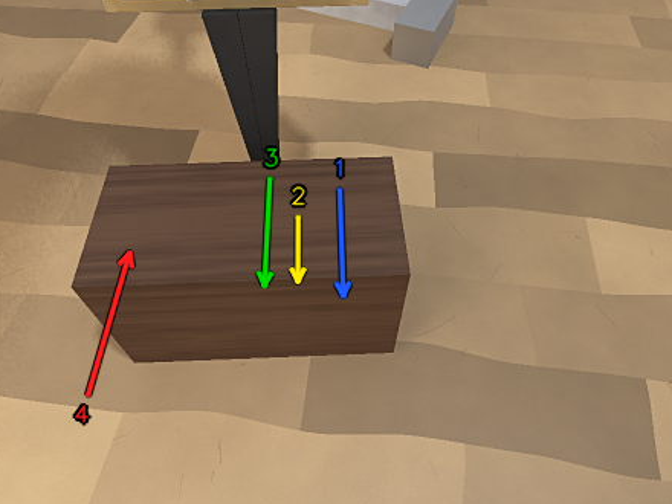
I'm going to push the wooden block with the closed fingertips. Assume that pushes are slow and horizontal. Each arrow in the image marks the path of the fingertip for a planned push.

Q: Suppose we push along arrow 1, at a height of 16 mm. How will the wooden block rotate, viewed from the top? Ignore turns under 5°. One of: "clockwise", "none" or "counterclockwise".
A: clockwise
